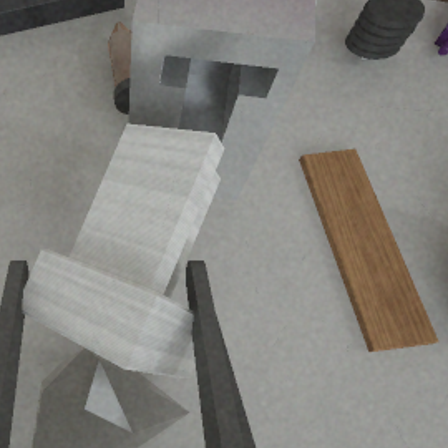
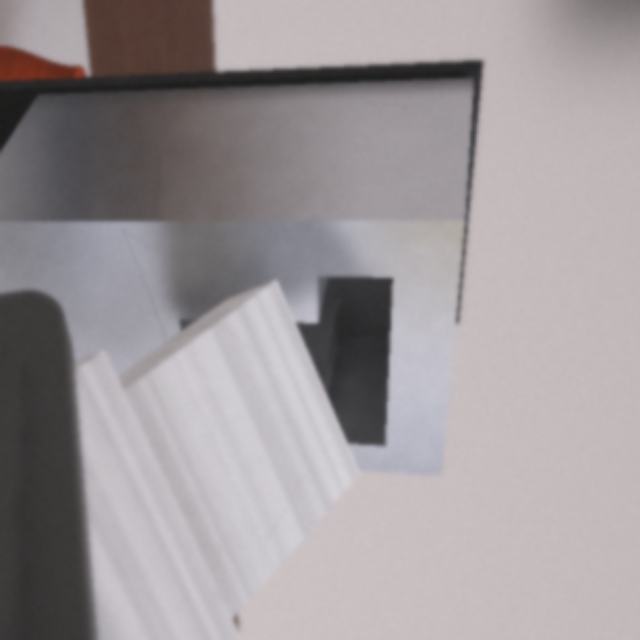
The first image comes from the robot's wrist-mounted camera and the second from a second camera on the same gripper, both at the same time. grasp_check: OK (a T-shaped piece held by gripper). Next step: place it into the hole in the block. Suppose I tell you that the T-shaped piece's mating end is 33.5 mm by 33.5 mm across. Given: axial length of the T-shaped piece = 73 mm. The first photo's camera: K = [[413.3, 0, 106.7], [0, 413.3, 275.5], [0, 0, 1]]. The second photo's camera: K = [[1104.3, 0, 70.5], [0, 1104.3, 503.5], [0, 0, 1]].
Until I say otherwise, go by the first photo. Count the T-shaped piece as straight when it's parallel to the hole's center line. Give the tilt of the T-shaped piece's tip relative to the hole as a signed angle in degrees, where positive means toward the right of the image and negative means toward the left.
+15°

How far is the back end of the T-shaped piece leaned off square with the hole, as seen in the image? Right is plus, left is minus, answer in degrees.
-15°

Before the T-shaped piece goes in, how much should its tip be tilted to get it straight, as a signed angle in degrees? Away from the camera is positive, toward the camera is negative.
+16°

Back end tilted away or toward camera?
away

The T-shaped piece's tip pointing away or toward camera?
toward

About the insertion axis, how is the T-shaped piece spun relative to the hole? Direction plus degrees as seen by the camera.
CCW 28°

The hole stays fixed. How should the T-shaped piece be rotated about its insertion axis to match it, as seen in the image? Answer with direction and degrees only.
clockwise 28 degrees

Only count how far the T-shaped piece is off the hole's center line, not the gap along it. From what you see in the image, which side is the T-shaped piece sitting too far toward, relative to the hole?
The left

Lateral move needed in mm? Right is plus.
5.0 mm

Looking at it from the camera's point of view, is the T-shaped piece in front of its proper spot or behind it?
behind
